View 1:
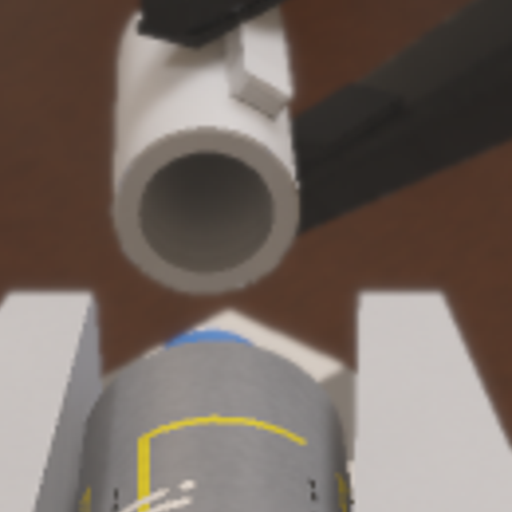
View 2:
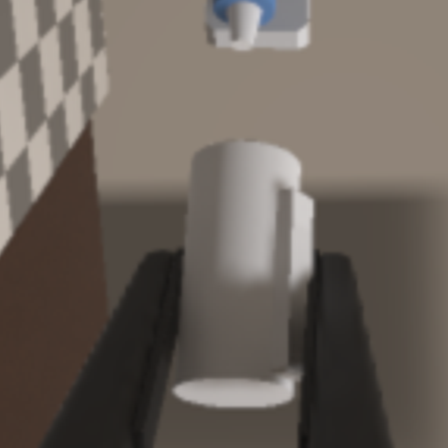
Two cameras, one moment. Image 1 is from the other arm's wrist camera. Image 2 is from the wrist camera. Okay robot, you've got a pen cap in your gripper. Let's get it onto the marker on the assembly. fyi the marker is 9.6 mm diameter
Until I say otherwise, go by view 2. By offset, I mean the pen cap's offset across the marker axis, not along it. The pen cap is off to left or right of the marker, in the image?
Right

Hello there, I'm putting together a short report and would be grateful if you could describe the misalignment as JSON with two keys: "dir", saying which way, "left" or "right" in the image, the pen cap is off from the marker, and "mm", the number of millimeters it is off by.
{"dir": "right", "mm": 1}

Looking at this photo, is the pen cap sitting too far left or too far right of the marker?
It's sitting too far right.
